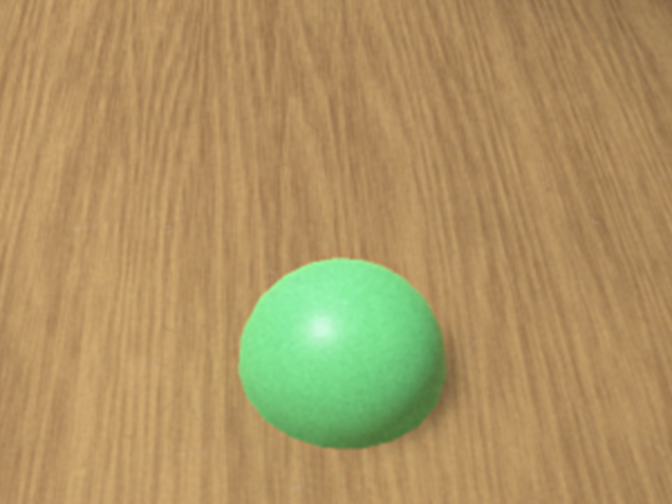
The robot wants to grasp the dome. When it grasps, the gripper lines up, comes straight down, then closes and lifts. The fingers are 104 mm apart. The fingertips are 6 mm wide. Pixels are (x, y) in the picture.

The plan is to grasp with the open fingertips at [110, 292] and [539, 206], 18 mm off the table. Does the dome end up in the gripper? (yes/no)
no
